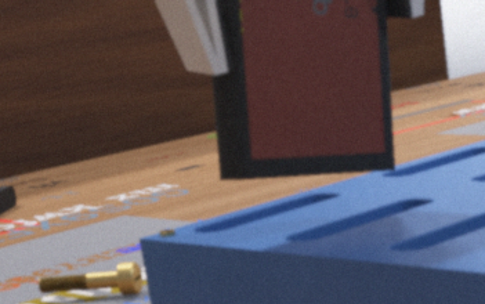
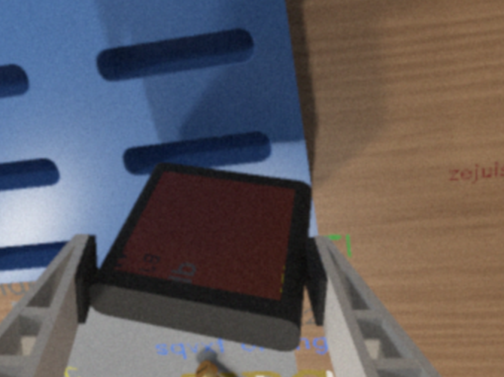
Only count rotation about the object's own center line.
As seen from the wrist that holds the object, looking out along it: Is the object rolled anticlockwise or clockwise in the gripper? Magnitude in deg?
anticlockwise, 1°

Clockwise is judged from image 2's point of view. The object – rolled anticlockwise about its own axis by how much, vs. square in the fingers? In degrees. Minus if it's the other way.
1
